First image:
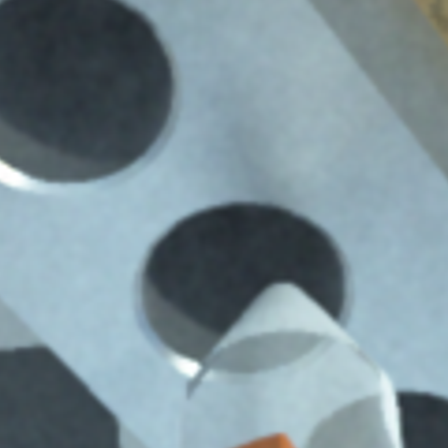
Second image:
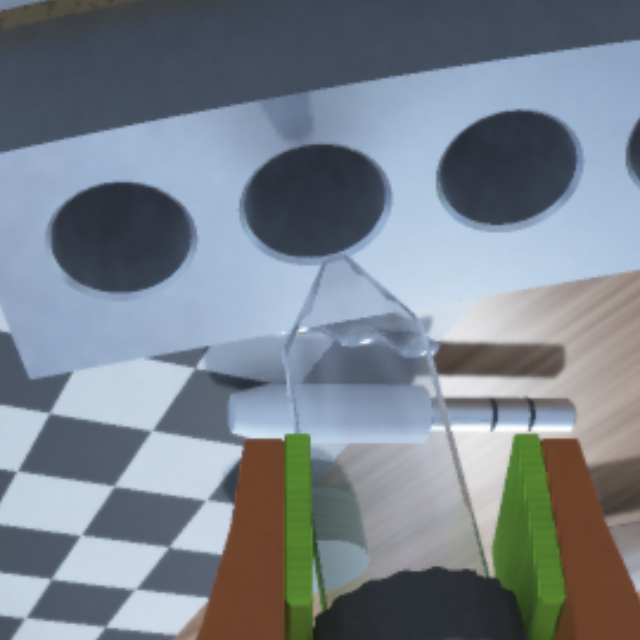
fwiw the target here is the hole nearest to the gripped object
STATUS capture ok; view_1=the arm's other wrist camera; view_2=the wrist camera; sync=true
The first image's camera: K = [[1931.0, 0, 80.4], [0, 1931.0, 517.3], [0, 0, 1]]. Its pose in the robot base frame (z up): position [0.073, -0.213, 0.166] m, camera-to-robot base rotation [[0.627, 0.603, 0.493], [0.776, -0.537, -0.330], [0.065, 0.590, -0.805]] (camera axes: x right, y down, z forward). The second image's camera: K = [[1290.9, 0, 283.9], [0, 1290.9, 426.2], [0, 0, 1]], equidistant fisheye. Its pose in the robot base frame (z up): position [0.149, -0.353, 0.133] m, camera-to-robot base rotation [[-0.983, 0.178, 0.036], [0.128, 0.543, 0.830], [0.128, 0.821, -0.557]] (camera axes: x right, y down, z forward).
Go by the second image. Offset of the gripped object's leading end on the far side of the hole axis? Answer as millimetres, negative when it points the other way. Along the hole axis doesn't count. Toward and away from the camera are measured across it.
+4
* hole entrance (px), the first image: (242, 296)
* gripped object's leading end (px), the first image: (282, 304)
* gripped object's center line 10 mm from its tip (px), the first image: (285, 384)
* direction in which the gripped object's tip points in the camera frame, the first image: [0.05, -0.66, 0.75]
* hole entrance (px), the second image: (316, 206)
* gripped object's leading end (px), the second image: (337, 267)
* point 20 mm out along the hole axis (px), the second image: (340, 322)
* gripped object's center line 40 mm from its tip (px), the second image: (395, 545)
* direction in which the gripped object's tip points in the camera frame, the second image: [-0.11, -0.73, 0.68]
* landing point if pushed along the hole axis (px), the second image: (330, 233)
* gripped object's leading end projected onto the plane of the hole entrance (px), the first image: (280, 259)

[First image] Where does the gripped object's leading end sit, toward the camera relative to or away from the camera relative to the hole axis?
toward

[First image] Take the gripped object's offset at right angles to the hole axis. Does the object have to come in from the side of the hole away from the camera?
No
